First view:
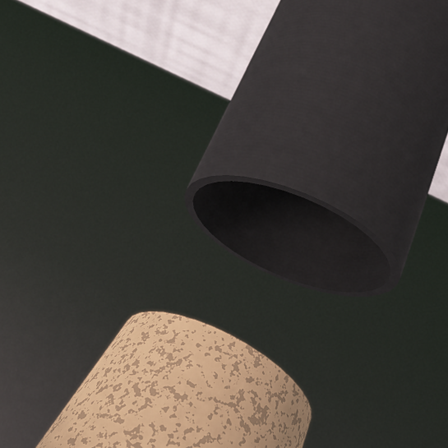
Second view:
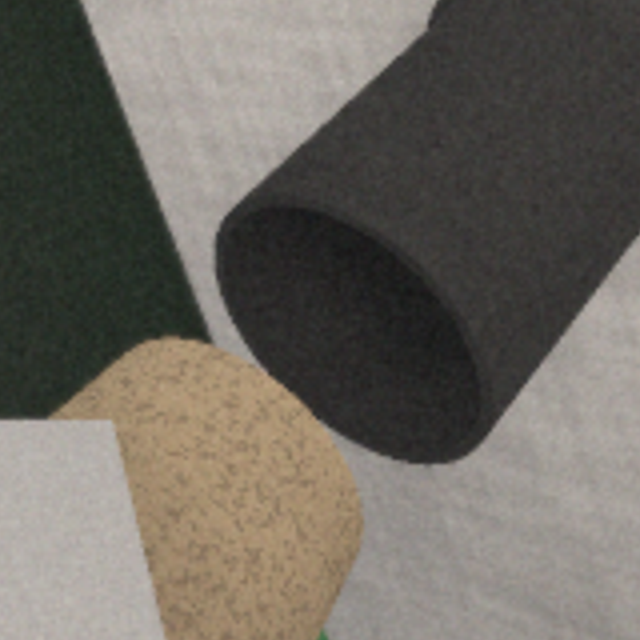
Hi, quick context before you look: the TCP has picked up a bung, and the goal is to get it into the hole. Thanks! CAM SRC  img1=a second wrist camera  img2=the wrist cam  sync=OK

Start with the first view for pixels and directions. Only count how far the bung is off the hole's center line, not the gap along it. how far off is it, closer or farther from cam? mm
closer, 4 mm

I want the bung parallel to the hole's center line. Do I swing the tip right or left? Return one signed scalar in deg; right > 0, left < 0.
-3

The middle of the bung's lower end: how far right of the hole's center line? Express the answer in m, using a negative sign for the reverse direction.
-0.002

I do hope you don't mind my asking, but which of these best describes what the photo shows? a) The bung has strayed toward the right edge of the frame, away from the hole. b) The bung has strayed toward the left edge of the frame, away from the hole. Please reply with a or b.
b

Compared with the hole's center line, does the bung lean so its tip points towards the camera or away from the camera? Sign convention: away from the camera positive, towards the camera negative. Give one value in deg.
9

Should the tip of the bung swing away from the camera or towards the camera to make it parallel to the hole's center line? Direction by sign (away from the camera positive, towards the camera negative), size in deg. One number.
-9

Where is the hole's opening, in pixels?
[287, 240]

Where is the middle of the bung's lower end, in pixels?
[214, 374]

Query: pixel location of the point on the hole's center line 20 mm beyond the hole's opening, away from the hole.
[236, 365]

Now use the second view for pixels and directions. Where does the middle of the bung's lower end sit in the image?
[227, 463]

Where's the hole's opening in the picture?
[342, 330]

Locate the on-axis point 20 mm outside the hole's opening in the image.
[228, 454]

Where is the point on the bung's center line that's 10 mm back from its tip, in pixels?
[170, 536]

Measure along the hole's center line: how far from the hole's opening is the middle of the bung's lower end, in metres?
0.023 m

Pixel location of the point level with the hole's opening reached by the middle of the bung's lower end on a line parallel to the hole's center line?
[361, 316]

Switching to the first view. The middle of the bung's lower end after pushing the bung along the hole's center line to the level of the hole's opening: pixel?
[277, 225]
